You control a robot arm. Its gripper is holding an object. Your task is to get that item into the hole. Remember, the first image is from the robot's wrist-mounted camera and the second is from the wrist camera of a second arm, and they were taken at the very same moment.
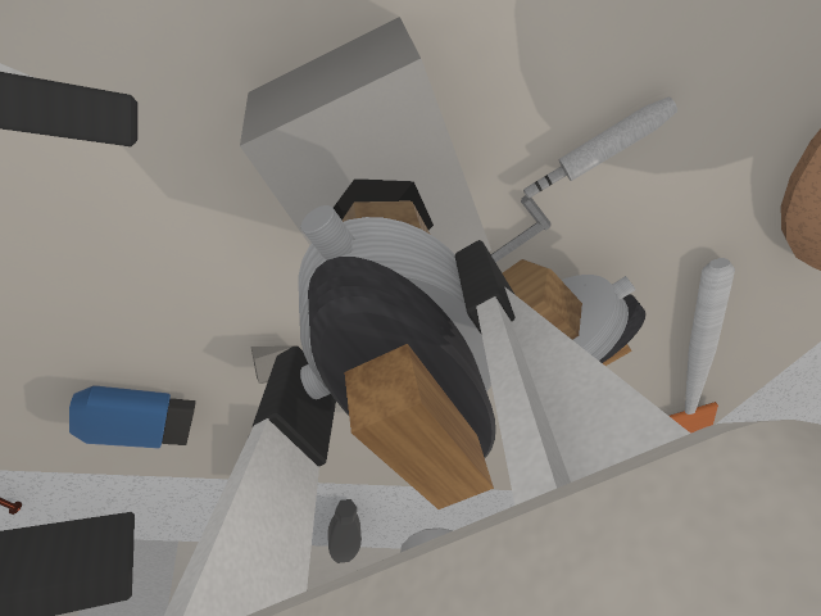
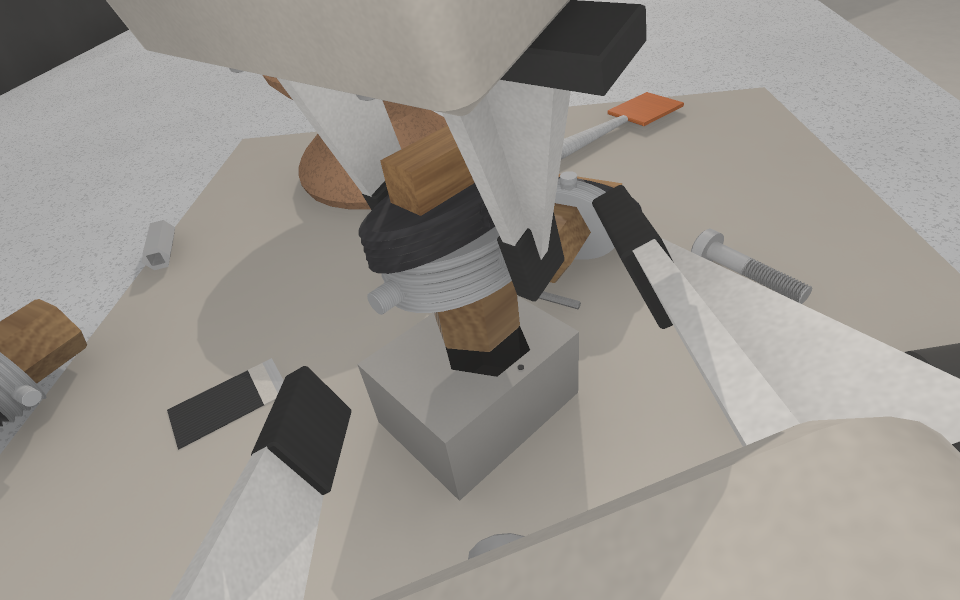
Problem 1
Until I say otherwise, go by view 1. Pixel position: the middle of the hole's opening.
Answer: (379, 223)

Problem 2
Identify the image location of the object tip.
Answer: (380, 240)

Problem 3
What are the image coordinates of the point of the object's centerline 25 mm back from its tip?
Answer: (396, 311)

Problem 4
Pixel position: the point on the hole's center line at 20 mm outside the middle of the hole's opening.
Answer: (389, 273)

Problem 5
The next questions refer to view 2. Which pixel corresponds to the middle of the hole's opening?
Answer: (485, 343)

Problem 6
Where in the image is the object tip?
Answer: (477, 324)

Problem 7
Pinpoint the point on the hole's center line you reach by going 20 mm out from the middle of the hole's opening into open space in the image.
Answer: (479, 296)

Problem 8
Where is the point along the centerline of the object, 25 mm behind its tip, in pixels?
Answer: (466, 258)

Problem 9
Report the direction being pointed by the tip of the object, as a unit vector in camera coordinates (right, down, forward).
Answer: [0.12, 0.76, 0.64]

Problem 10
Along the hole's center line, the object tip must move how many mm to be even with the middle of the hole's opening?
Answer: 10.1 mm

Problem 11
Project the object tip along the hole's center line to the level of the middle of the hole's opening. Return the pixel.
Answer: (480, 347)

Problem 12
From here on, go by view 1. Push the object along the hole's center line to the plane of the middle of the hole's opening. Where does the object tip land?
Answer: (375, 217)

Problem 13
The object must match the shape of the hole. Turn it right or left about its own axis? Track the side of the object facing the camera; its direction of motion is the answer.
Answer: right

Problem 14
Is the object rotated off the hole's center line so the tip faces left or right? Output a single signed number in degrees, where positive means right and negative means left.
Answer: -1

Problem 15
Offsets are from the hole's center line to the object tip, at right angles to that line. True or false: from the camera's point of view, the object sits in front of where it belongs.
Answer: True
